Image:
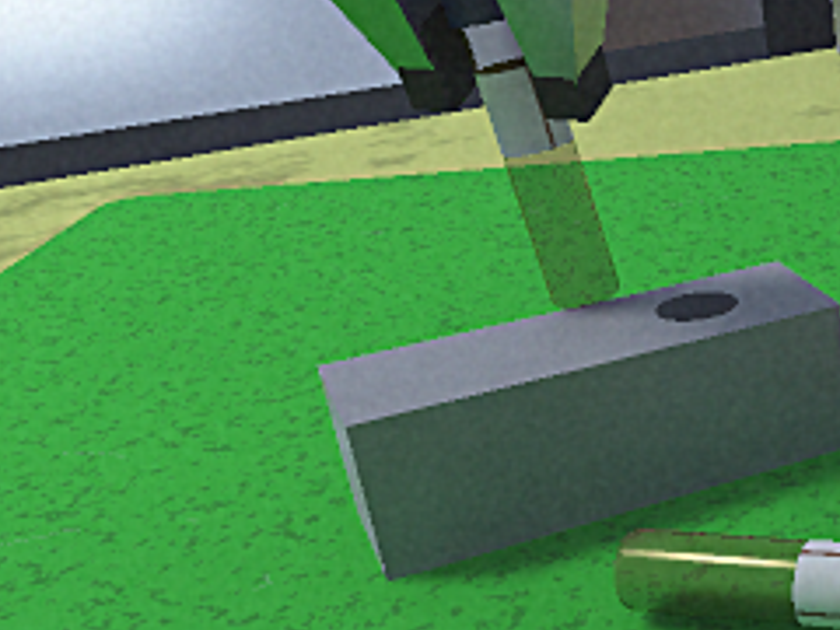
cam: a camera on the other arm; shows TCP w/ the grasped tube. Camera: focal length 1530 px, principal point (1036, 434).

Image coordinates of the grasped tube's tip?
(587, 297)
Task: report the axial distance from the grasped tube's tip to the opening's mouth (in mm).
0.9
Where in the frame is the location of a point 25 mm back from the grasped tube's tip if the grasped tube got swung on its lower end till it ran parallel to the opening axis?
(561, 160)
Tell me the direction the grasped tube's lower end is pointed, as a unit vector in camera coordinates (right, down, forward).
[0.18, 0.89, 0.43]
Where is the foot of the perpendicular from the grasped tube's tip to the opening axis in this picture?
(696, 301)
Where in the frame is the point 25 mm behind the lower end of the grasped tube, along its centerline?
(543, 162)
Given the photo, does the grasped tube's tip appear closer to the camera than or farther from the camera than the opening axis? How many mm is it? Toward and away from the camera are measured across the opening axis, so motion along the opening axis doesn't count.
10.4 mm farther
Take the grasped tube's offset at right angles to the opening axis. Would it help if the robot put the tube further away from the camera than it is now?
No
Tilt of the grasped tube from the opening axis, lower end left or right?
Right
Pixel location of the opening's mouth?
(696, 306)
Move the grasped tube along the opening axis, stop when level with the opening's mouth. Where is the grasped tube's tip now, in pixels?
(588, 301)
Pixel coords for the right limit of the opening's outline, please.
(737, 300)
